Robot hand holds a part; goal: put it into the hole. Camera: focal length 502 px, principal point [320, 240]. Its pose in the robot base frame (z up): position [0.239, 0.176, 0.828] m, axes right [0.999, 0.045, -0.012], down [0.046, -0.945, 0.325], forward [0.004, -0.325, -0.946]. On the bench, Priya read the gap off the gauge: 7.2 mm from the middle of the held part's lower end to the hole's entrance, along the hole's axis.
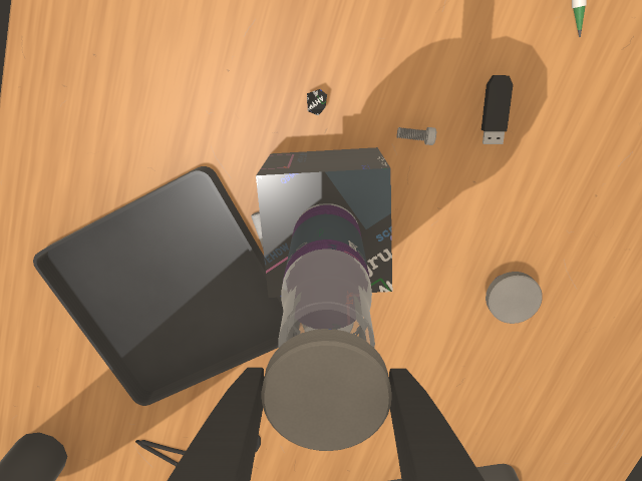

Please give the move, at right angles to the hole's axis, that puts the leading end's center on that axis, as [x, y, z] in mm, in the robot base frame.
[0.0, 0.0, 0.0]
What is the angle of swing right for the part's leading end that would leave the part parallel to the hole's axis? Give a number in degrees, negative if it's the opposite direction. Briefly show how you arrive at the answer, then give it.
Leading end at [326, 356]
20 mm back along its center line: [326, 391]
If it were straight, that would be at [326, 391]
The difference has a component of 0.1 px right
At about 3.17 px/mm, that's 0.1 / 3.17 = 0.0 mm
Its back end leans asin(0.0 / 20) = 0° that way
=> 0
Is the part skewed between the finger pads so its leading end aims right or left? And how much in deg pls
0°
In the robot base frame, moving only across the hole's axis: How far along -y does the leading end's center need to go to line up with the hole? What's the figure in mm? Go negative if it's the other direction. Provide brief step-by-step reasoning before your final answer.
Move right ≈ 0.0 mm, along [1.00, 0.05, 0.00]
Move farther from the camera ≈ 0.0 mm, along [0.05, -1.00, 0.00]
y: 0.0 × 0.05 + 0.0 × -1.0 = 0.0 mm
=> 0.0
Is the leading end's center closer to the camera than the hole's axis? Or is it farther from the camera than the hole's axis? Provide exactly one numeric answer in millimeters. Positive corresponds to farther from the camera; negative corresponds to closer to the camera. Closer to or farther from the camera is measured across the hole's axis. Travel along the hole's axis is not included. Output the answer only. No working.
0.0
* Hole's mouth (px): [326, 346]
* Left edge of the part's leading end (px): [294, 356]
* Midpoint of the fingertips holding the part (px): [326, 382]
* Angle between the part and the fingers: 0°
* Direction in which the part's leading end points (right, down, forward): [0.01, -0.32, 0.95]
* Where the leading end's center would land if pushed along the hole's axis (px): [326, 346]
